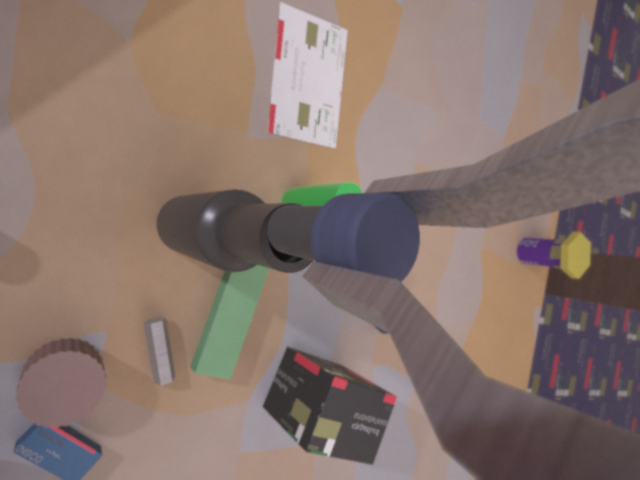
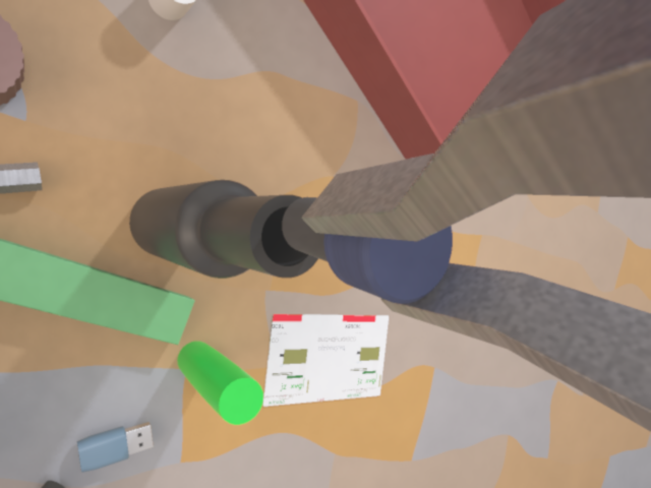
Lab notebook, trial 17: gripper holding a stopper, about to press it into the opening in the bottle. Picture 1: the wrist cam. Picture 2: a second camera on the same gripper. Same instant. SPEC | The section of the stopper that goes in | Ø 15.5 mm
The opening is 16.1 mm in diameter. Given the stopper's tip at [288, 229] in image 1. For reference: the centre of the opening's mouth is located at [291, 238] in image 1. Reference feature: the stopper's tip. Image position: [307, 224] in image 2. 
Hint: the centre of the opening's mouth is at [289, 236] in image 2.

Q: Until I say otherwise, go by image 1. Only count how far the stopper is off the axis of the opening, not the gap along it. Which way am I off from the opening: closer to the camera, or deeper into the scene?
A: Closer to the camera.

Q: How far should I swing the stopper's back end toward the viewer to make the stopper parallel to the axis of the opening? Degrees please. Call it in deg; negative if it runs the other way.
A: +4.4

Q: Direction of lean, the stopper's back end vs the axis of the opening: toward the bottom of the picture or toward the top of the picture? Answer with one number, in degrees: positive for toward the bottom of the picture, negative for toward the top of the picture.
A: +1.0
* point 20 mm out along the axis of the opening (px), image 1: [324, 242]
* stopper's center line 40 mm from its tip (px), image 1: [380, 241]
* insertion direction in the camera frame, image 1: [-0.52, -0.06, 0.85]
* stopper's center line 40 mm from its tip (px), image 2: [403, 246]
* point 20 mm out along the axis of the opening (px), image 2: [328, 241]
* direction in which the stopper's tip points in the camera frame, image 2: [-0.49, -0.14, 0.86]
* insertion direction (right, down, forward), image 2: [-0.52, -0.06, 0.85]
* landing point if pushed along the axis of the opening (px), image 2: [299, 224]
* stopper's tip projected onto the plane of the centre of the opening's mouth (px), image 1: [282, 228]
